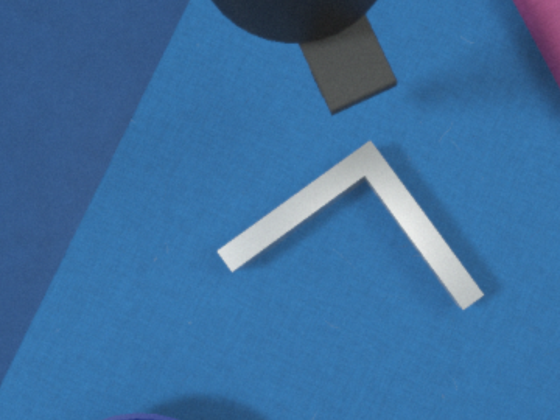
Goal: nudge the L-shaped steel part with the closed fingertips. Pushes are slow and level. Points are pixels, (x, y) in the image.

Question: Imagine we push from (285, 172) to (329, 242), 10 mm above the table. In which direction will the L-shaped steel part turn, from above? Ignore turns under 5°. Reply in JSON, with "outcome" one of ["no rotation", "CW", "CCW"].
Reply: {"outcome": "CCW"}
